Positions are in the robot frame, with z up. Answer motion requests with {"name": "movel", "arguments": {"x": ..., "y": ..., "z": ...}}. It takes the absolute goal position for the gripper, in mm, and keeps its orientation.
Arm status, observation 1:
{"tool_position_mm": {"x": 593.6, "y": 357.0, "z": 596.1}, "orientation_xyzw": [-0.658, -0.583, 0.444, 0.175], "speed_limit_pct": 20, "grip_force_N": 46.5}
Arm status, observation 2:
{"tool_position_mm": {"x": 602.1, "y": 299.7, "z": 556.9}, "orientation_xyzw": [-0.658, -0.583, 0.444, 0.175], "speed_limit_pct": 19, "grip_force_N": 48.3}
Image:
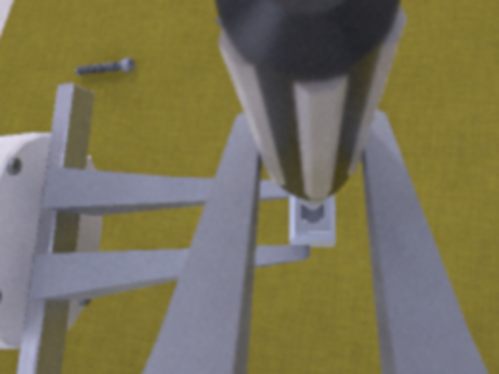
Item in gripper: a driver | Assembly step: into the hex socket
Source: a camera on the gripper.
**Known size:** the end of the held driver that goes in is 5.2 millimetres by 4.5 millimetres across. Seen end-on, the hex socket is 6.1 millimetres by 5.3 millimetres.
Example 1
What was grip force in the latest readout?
48.3 N
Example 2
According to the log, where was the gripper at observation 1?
{"x": 593.6, "y": 357.0, "z": 596.1}
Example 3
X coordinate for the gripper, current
602.1 mm
